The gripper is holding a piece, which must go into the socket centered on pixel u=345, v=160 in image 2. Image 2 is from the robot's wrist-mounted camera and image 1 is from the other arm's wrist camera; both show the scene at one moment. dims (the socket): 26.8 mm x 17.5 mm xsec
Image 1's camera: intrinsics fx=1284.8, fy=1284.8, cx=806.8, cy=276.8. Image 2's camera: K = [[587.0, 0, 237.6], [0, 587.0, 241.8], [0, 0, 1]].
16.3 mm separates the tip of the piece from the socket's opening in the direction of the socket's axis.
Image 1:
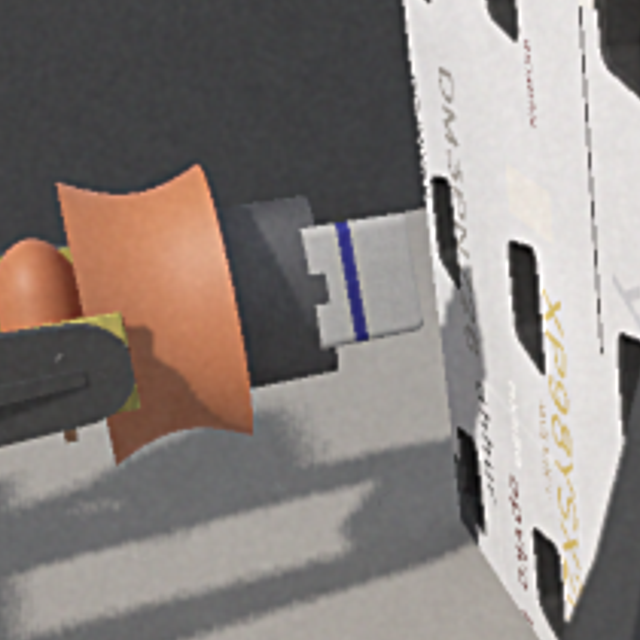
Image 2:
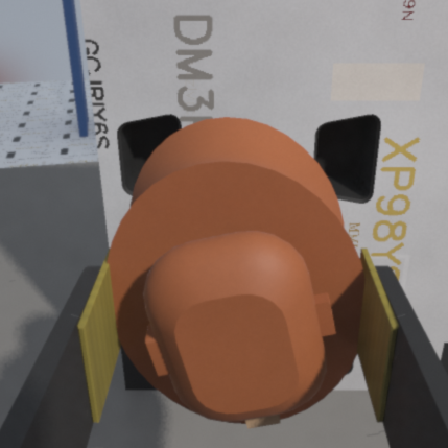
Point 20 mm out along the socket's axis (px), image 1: (430, 320)
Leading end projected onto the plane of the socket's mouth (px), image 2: (238, 160)
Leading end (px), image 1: (406, 269)
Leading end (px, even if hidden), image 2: (238, 180)
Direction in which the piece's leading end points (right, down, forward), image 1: [0.86, -0.18, 0.48]
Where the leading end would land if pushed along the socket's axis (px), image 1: (477, 256)
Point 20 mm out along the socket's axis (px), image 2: (357, 185)

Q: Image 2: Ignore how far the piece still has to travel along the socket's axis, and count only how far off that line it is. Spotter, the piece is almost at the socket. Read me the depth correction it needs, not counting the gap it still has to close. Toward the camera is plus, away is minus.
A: -8.6 mm

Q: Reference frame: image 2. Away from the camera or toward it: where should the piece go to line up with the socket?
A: Away from it
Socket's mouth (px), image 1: (525, 301)
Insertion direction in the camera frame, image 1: [0.86, -0.18, 0.48]

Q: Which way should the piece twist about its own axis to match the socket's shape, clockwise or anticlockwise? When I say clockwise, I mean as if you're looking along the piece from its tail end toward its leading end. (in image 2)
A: Clockwise

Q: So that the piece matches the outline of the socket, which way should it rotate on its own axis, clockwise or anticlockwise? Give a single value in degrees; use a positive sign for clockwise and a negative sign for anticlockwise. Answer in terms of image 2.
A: +13.0

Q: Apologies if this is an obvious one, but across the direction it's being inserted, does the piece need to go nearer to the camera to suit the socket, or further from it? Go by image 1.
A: nearer

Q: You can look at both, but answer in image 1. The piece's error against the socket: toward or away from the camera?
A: Away

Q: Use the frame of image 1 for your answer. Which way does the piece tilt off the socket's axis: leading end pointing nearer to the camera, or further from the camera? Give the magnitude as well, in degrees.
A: 0.0°
